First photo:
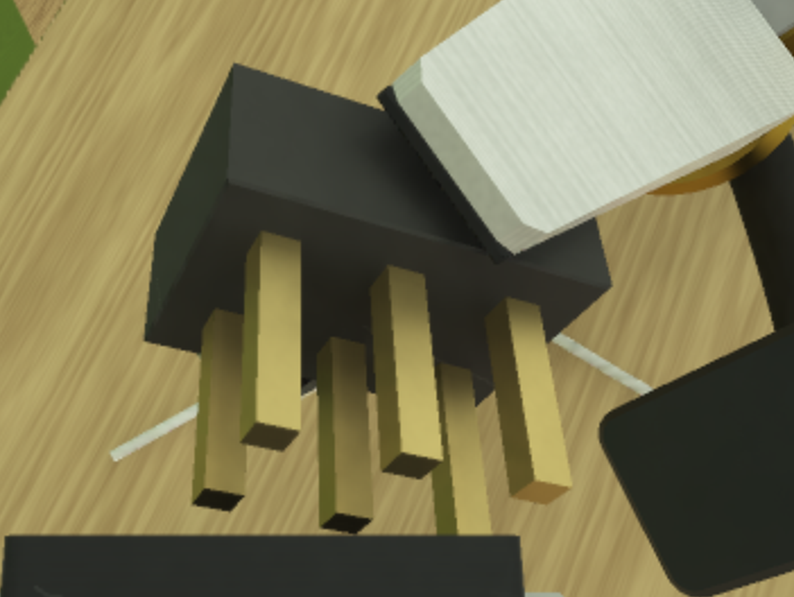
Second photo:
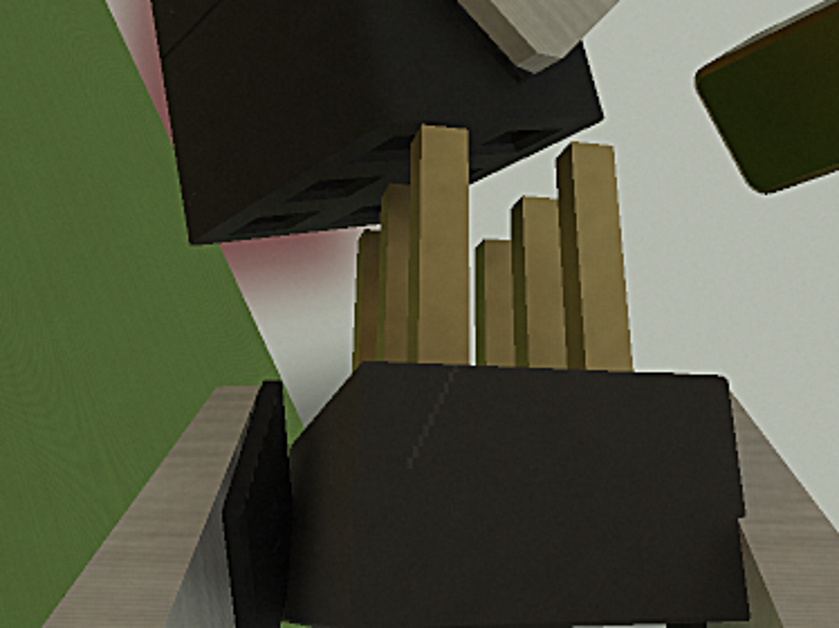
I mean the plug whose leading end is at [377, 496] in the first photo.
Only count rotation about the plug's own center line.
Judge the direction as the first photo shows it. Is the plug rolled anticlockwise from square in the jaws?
yes
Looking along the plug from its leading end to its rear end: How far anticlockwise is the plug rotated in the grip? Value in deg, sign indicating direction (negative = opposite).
16
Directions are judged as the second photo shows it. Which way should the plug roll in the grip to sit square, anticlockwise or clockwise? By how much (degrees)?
16 degrees anticlockwise
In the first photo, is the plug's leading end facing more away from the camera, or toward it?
toward
